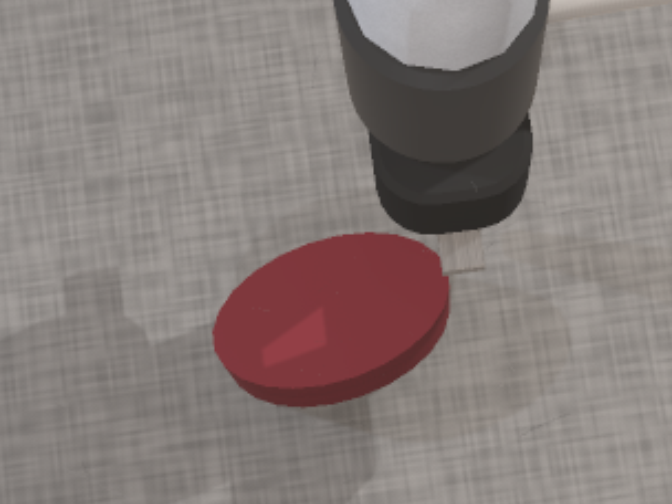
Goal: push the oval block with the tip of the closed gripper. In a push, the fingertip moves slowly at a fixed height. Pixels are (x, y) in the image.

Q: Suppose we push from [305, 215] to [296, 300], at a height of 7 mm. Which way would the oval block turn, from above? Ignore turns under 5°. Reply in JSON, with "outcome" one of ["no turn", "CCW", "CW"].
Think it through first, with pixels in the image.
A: In the image, it goes mostly down.
The center of mass is at [335, 322]. Projected to the push's height, it's at [338, 329].
The push's line passes left of the center of mass.
Pushing down, left of the center of mass, turns it counterclockwise.
Answer: {"outcome": "CCW"}
